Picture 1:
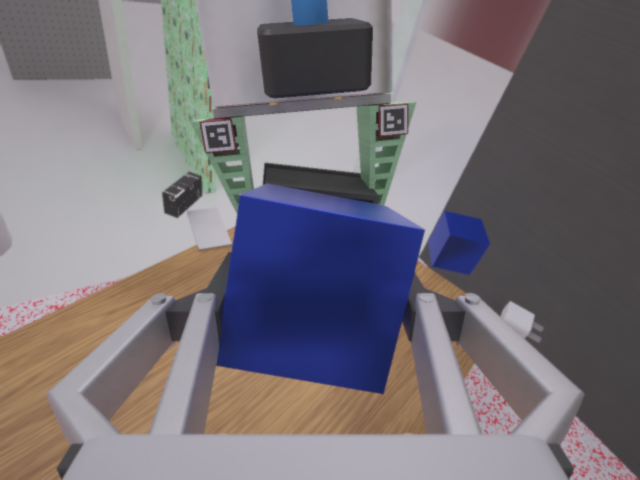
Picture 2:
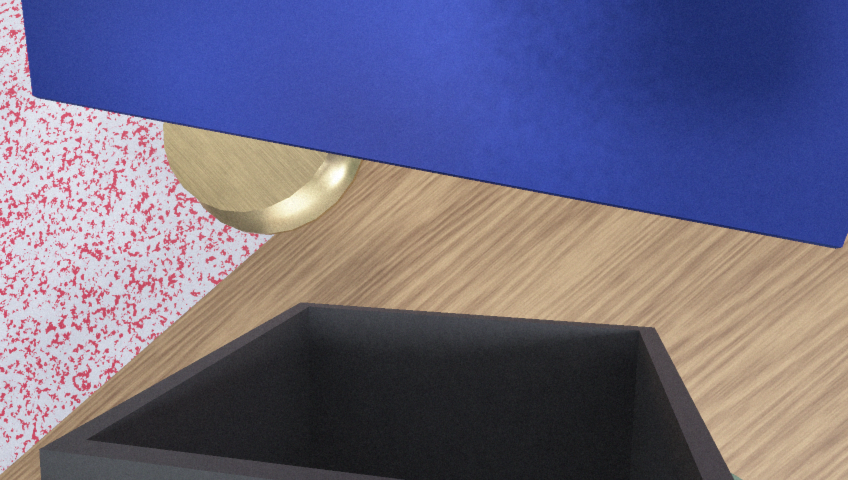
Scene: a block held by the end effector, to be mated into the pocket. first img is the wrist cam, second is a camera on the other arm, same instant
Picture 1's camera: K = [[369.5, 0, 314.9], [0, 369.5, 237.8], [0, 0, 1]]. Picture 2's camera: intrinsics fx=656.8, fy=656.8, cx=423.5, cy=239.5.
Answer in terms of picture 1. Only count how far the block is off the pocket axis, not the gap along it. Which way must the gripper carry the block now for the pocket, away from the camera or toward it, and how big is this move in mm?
Away from the camera, 12.2 mm.
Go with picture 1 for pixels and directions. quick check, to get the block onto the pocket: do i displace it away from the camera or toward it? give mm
away from the camera, 12.2 mm
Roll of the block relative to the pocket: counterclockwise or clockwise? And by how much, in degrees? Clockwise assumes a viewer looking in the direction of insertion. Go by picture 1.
Clockwise, 3°
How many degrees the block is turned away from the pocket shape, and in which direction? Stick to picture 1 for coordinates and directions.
3° clockwise
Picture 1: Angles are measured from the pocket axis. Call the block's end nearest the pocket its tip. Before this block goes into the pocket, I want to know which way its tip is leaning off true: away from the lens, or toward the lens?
Away from the lens
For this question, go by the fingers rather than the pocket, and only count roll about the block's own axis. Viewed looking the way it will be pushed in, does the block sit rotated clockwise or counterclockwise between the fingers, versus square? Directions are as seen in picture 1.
clockwise
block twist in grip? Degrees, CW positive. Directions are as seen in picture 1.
+11°
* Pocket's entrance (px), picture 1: (315, 242)
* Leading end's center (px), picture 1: (315, 252)
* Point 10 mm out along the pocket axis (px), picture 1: (317, 250)
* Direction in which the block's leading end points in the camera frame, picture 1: [0.00, -0.20, 0.98]
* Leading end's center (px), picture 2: (470, 101)
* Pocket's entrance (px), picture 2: (433, 371)
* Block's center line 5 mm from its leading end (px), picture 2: (476, 54)
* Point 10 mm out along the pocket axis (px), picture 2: (435, 299)
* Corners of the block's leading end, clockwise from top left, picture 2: (32, 98), (331, 45), (718, 102), (840, 251)
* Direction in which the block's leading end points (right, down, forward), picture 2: [-0.11, 0.92, 0.38]
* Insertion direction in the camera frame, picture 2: [-0.02, 0.99, 0.13]
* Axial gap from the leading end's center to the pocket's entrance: 35.1 mm
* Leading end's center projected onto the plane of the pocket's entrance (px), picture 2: (461, 405)
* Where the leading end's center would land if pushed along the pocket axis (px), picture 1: (309, 224)
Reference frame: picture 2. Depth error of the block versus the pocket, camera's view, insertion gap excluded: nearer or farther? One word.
nearer
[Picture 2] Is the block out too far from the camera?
No
